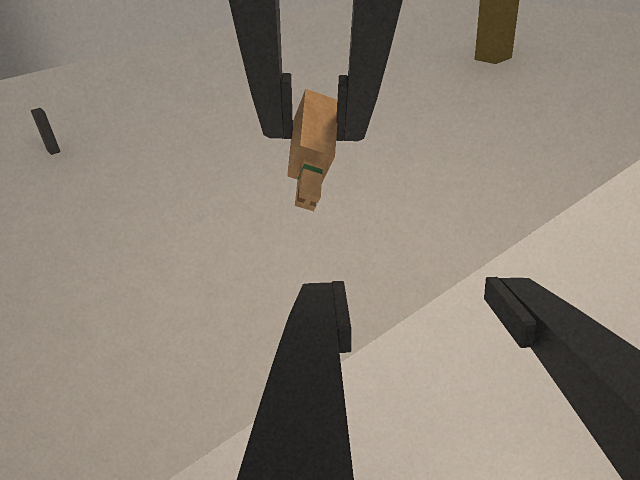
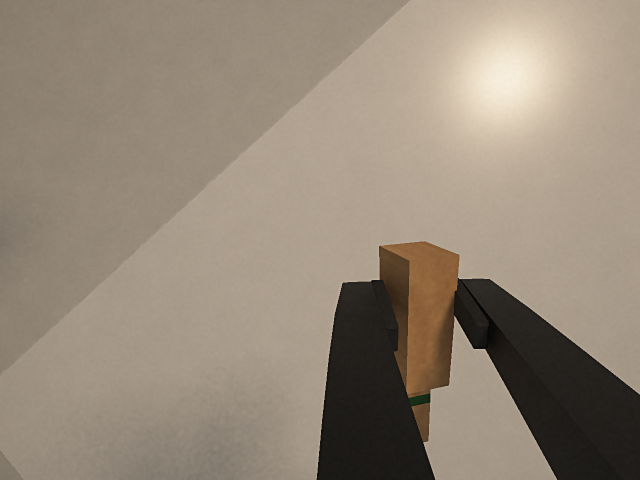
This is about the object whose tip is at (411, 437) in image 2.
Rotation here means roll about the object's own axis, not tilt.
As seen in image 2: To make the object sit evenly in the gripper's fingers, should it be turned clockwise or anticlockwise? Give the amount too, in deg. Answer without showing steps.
Clockwise, 19°
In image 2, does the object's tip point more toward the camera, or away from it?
Away
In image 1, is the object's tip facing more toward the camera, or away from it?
Toward
